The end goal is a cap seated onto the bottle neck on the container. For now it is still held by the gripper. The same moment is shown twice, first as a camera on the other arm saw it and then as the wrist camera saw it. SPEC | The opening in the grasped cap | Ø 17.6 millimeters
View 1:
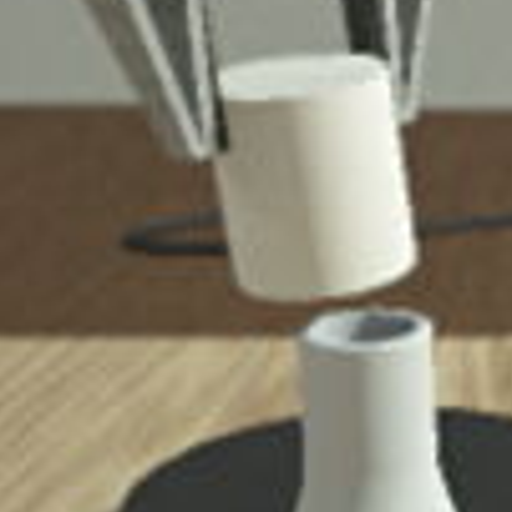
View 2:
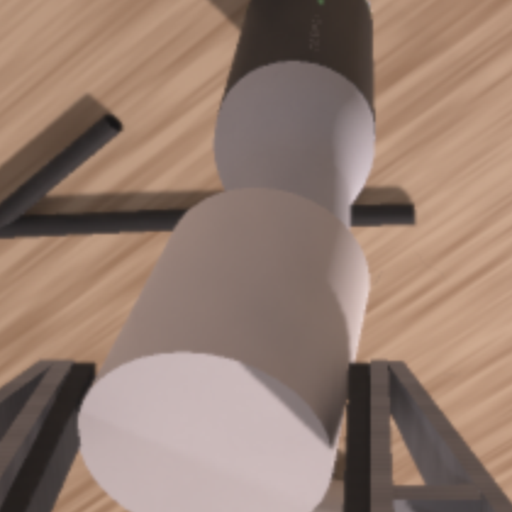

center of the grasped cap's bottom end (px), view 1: (327, 268)
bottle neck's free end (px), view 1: (364, 327)
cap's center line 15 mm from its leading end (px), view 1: (308, 160)
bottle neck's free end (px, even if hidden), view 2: (278, 281)
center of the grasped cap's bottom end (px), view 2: (268, 273)
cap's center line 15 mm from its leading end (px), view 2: (235, 365)
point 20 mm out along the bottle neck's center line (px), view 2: (263, 400)
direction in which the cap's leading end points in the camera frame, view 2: [0.06, -0.48, 0.87]
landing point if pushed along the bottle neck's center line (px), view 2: (273, 237)
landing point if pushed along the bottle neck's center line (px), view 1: (329, 319)
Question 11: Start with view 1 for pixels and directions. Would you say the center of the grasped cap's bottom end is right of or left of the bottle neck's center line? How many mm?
4.3 mm left
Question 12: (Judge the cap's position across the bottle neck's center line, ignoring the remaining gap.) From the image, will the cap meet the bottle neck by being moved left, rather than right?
No
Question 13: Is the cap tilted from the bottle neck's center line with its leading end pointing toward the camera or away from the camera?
away
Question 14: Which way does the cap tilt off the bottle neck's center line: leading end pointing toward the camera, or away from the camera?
away
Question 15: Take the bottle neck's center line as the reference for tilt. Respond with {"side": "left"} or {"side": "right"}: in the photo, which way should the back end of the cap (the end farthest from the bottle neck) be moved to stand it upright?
{"side": "right"}
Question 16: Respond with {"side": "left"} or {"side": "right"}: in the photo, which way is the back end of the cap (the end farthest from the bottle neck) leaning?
{"side": "left"}
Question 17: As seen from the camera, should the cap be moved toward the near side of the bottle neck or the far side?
near
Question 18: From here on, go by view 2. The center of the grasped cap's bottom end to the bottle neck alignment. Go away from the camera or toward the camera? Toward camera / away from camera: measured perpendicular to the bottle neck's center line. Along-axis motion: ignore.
away
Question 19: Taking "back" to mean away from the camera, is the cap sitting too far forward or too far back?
too far forward
